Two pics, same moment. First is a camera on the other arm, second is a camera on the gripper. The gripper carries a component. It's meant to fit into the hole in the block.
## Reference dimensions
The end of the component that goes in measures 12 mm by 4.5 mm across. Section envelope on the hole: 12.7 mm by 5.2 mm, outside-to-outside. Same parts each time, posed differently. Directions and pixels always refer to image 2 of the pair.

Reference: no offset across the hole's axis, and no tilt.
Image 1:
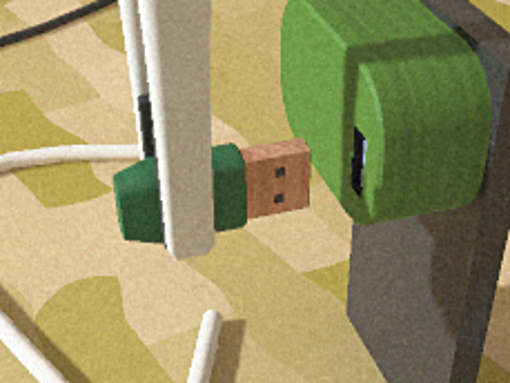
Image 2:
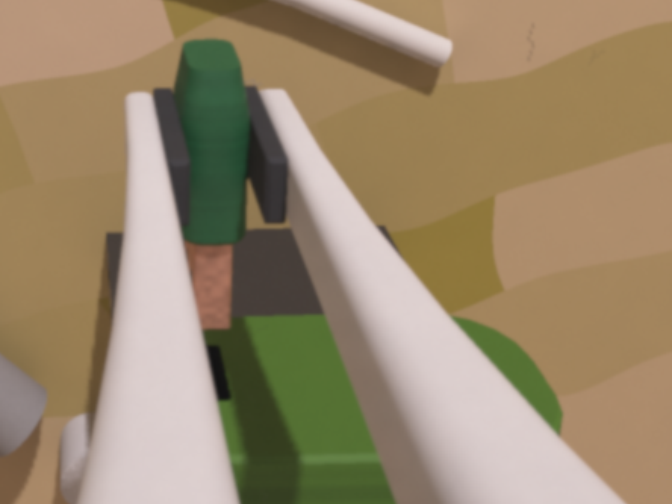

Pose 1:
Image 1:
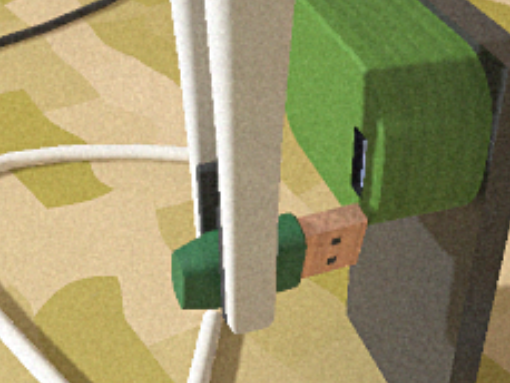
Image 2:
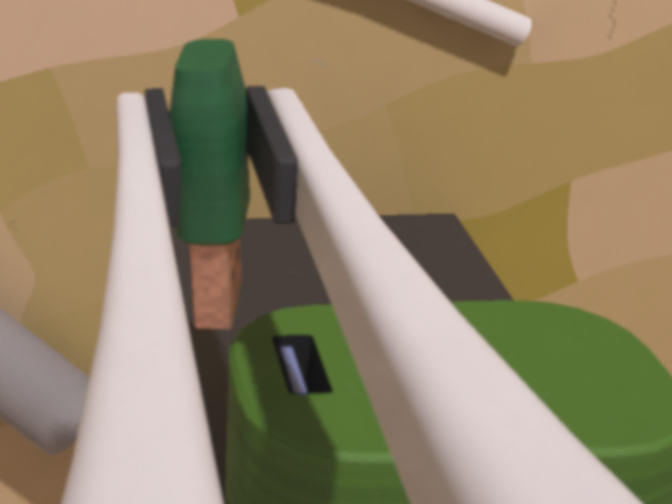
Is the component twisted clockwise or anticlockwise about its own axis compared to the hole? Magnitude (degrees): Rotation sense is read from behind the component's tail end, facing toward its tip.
Clockwise, 14 degrees
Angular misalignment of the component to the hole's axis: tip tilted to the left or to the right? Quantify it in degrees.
Right, 4 degrees
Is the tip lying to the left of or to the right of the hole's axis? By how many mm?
Left, 10 mm
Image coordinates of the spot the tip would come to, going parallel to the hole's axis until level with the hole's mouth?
[218, 326]

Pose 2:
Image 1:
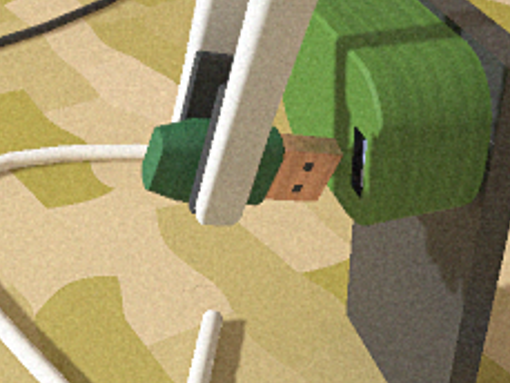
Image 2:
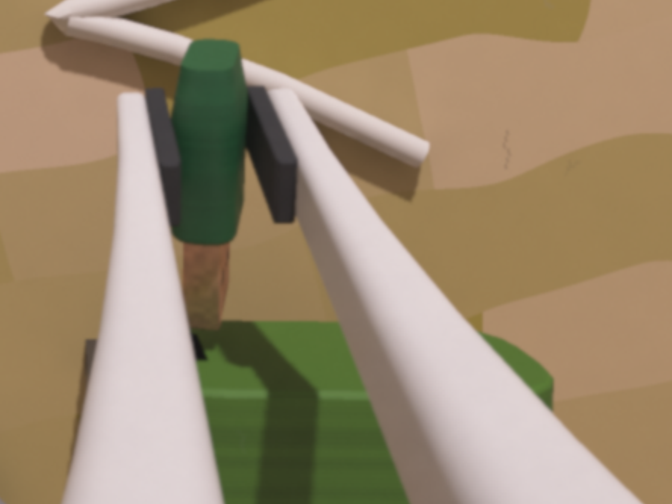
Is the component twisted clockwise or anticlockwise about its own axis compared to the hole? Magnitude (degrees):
Clockwise, 13 degrees
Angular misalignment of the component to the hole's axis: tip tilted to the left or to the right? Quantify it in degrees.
0 degrees
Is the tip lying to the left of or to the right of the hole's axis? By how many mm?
Right, 3 mm
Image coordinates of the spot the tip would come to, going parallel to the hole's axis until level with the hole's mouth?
[205, 341]

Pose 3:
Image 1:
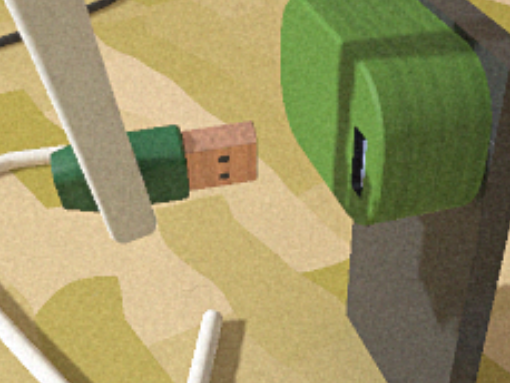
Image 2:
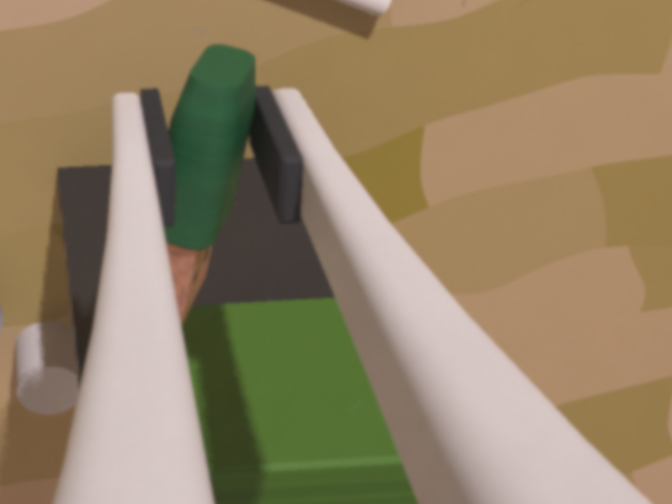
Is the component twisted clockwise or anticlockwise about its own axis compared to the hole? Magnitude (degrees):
Clockwise, 25 degrees
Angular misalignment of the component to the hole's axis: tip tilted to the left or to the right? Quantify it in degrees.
Left, 7 degrees
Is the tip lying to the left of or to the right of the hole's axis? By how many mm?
Right, 2 mm
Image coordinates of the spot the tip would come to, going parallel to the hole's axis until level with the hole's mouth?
[171, 402]

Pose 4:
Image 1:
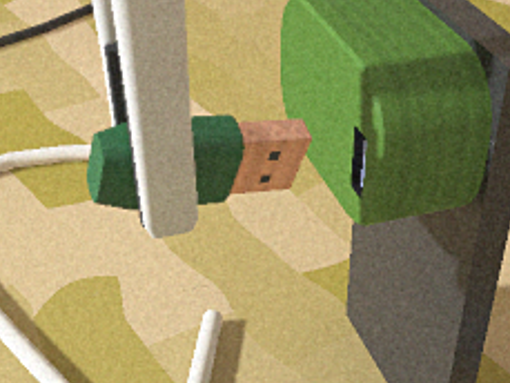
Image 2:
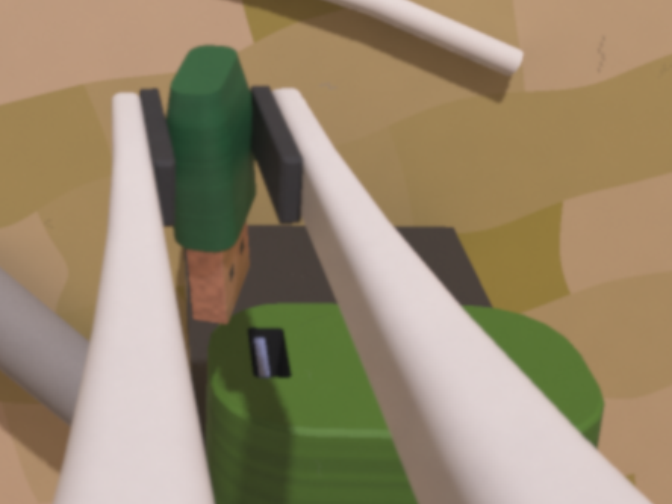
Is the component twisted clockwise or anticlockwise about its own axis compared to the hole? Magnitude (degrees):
Clockwise, 17 degrees
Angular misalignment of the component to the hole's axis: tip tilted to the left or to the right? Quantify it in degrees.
Right, 4 degrees
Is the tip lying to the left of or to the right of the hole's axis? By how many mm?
Left, 6 mm
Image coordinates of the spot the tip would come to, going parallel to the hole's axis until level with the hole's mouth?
[220, 387]
